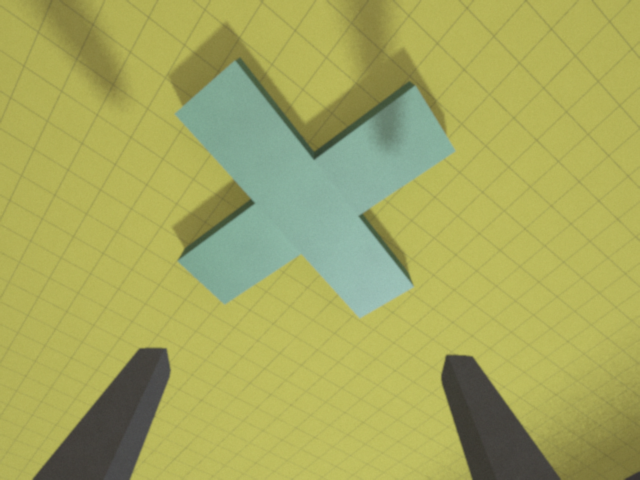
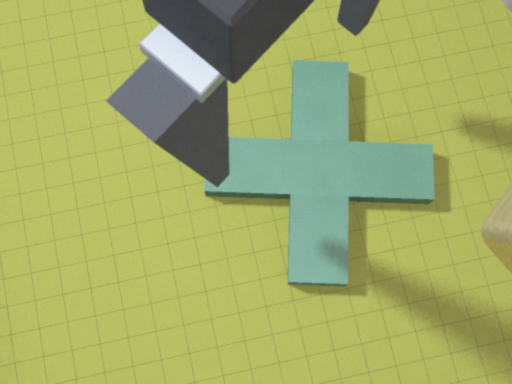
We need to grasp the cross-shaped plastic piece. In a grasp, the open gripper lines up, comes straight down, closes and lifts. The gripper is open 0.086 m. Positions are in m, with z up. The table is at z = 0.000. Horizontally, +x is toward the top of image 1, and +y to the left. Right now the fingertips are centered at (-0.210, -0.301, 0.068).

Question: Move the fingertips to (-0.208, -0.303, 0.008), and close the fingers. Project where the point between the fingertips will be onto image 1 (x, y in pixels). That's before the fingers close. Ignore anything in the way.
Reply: (315, 258)

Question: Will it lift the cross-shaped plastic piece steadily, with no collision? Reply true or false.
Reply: false
